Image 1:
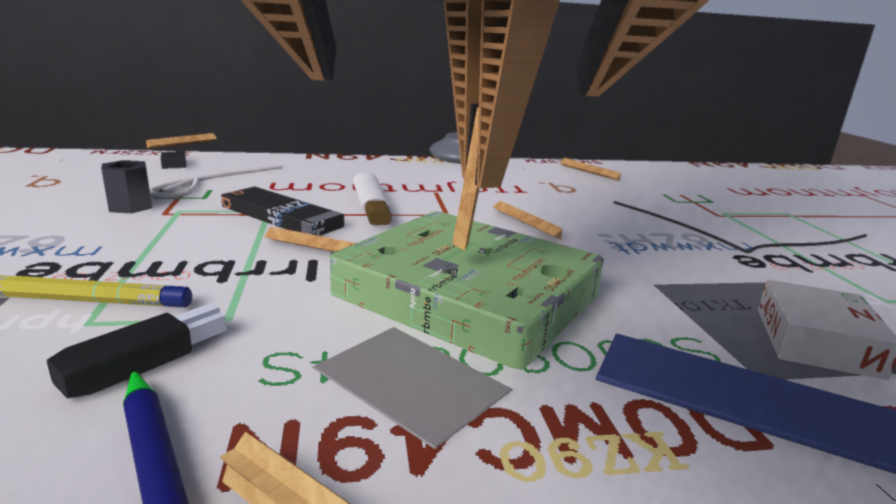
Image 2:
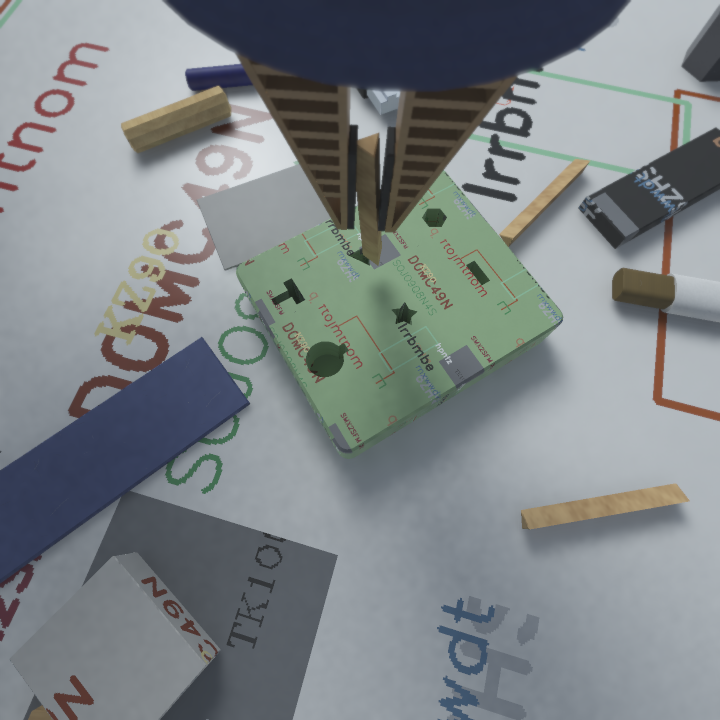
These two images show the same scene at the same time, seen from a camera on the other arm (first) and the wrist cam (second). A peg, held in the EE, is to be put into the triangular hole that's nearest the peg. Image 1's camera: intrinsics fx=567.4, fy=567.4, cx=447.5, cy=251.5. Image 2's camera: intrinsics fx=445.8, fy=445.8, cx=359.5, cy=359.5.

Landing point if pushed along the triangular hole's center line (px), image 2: (373, 269)
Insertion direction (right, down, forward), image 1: [-0.06, 0.92, 0.38]
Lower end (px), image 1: (461, 246)
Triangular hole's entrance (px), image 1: (451, 271)
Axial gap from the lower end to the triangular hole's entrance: 9 mm

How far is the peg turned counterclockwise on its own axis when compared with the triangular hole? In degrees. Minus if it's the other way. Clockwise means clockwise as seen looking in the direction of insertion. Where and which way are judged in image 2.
-12

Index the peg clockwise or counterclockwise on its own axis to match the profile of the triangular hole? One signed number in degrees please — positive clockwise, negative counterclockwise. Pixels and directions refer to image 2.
-12

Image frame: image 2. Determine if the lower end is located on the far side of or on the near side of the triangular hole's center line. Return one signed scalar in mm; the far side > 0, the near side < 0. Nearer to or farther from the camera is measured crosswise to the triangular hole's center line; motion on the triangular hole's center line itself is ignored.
-6

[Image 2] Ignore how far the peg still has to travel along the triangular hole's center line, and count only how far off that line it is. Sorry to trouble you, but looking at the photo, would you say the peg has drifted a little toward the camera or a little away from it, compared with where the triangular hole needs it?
toward
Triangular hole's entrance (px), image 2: (362, 255)
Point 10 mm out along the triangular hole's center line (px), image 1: (453, 249)
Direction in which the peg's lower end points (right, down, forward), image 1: [-0.17, 0.90, 0.40]
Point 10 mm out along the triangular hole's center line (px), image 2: (363, 240)
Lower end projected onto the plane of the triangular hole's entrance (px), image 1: (460, 265)
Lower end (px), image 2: (374, 256)

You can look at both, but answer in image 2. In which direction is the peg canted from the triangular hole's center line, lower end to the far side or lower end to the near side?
Far side
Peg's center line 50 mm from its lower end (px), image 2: (369, 166)

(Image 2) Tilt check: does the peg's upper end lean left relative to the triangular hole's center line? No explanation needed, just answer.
Yes
